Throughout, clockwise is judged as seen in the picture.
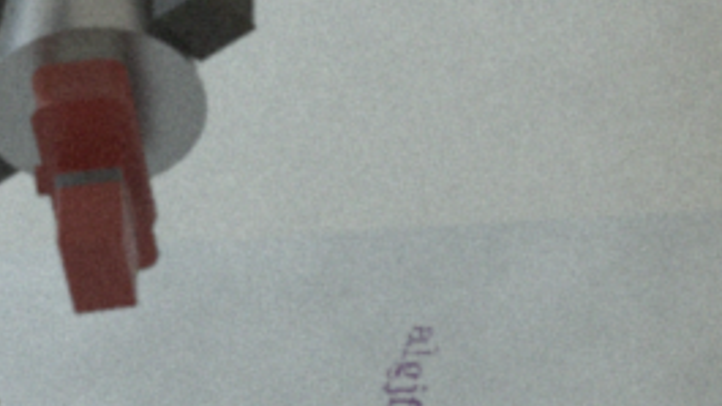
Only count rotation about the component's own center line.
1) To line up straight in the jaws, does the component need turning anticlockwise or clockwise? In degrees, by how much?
anticlockwise, 30°

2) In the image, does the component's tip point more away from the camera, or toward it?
toward

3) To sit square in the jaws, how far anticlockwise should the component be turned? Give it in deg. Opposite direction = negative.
30
